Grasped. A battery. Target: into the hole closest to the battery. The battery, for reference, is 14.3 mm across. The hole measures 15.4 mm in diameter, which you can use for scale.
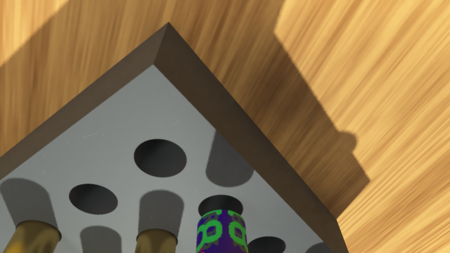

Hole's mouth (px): (220, 209)
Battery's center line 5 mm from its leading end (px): (221, 239)
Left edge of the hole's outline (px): (198, 210)
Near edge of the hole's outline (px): (220, 194)
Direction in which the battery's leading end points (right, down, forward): [-0.03, -0.54, 0.84]
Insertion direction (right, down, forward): [-0.03, -0.60, 0.80]
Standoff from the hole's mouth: 10.7 mm
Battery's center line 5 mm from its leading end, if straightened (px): (221, 240)
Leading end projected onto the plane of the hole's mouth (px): (220, 197)
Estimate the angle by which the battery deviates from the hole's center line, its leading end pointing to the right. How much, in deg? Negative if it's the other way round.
0
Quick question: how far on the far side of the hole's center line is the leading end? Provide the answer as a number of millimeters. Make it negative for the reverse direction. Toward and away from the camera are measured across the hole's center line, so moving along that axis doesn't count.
-6.4
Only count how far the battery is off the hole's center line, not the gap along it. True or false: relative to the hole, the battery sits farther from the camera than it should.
False
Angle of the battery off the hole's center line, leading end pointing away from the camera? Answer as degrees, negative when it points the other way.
4
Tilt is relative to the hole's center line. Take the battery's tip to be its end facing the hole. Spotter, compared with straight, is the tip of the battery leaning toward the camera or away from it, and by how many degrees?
Away from the camera, 4°
